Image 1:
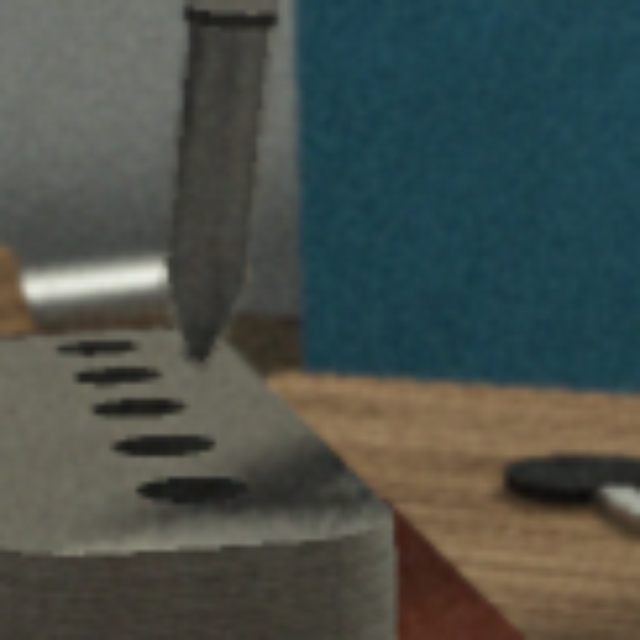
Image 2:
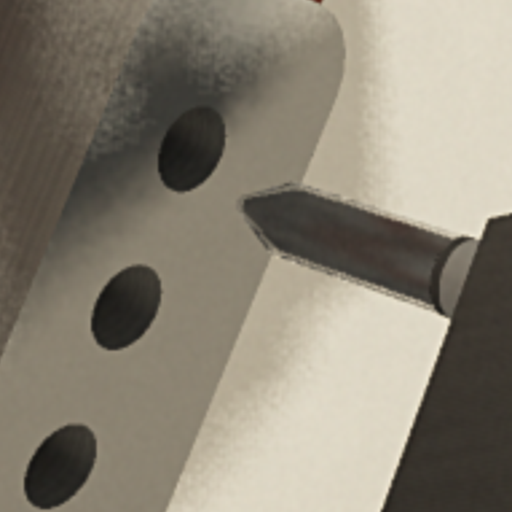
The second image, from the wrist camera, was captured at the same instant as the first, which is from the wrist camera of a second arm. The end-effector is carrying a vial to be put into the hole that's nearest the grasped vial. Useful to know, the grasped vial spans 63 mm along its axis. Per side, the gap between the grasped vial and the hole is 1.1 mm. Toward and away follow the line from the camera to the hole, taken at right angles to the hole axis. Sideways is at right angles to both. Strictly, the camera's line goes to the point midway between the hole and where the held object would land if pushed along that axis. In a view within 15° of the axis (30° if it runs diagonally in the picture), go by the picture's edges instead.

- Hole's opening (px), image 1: (193, 489)
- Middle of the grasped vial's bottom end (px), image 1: (197, 366)
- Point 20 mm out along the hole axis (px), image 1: (185, 272)
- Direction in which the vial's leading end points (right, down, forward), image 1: [-0.04, 0.95, 0.30]
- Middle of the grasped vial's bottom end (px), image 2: (243, 204)
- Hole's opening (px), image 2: (192, 149)
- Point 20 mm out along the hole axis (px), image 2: (319, 212)
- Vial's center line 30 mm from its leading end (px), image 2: (446, 273)
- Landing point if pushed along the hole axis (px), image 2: (176, 170)
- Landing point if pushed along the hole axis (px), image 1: (201, 481)
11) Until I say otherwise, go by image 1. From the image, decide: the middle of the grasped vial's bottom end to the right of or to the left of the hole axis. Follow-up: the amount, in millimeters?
Right, 1 mm
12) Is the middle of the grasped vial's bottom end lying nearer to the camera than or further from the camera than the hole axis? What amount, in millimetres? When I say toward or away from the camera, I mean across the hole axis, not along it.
Further, 3 mm
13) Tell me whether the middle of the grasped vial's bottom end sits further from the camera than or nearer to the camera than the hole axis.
Further
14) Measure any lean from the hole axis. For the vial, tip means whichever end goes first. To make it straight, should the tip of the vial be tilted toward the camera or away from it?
The tip should be tilted 6° toward the camera.
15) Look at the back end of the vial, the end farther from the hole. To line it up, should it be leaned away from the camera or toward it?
Away
